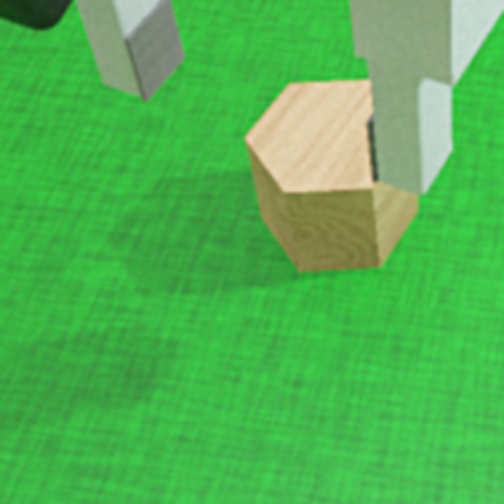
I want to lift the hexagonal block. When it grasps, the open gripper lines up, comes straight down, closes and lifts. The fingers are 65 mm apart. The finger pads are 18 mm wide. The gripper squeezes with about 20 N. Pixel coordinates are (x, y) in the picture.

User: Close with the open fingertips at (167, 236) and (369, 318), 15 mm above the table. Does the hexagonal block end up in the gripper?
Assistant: No
